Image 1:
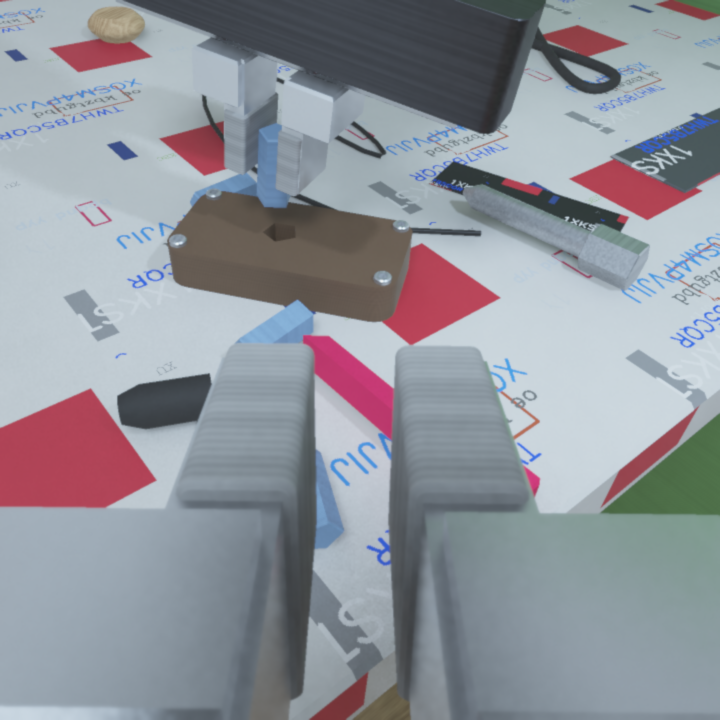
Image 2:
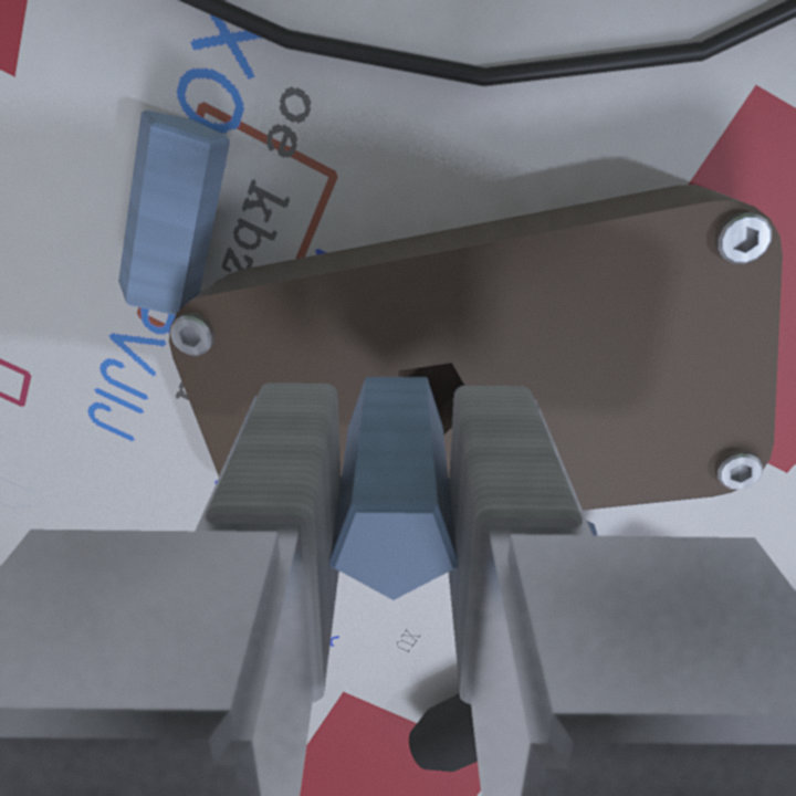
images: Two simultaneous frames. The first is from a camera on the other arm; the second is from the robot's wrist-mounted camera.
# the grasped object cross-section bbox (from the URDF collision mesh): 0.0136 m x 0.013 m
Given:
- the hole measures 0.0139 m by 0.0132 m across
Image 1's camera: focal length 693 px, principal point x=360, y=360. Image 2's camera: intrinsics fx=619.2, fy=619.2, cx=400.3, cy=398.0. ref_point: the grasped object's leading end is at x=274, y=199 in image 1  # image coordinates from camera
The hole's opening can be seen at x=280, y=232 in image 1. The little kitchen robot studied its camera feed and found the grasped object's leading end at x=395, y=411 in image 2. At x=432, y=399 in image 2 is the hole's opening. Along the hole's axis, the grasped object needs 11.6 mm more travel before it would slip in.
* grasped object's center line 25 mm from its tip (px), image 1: x=277, y=143
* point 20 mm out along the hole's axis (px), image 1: x=279, y=187
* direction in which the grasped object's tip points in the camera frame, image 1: [-0.14, 0.66, 0.74]
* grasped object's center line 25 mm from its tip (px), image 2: x=394, y=522
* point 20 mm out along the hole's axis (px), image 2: x=422, y=464
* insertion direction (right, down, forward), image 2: [0.11, -0.43, 0.89]
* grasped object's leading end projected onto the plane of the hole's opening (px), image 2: x=404, y=378
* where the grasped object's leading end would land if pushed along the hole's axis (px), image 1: x=275, y=224
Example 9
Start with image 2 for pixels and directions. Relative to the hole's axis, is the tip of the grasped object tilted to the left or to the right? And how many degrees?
left, 6 degrees
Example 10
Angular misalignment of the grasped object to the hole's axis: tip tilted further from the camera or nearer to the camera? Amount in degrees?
nearer, 1 degree
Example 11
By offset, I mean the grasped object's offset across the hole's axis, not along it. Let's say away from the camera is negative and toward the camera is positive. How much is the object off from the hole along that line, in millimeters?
+2.7 mm
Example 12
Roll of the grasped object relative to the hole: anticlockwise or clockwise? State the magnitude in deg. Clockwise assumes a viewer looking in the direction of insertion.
clockwise, 13 degrees
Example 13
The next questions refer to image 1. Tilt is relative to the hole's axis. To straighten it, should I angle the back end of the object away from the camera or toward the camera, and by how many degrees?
Away from the camera, 5 degrees
